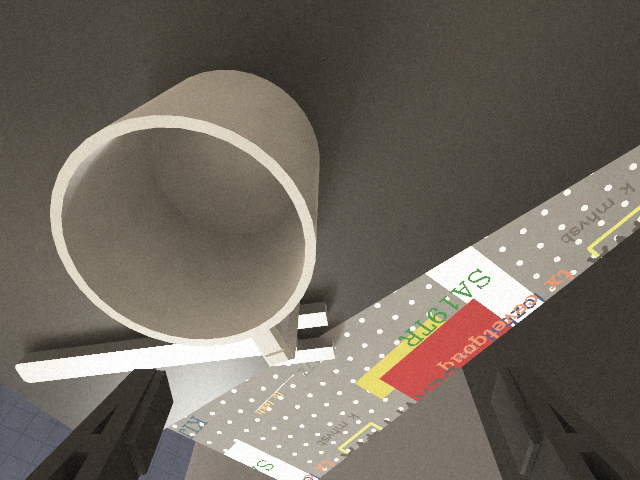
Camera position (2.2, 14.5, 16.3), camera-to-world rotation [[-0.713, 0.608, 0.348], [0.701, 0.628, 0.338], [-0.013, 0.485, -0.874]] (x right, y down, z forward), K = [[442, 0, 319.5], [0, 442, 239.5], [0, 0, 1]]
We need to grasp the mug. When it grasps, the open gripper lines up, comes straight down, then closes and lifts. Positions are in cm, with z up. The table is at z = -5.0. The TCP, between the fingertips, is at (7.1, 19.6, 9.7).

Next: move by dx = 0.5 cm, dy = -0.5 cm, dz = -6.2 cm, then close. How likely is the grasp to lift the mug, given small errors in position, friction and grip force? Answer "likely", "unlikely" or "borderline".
borderline

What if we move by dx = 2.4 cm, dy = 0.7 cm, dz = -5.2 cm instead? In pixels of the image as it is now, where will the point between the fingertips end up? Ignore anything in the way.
(292, 310)

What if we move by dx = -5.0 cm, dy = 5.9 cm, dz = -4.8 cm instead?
(578, 284)

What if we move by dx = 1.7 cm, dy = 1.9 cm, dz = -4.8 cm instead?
(331, 326)

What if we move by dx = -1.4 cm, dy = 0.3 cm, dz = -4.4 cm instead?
(371, 245)

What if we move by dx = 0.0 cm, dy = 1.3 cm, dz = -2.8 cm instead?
(362, 328)
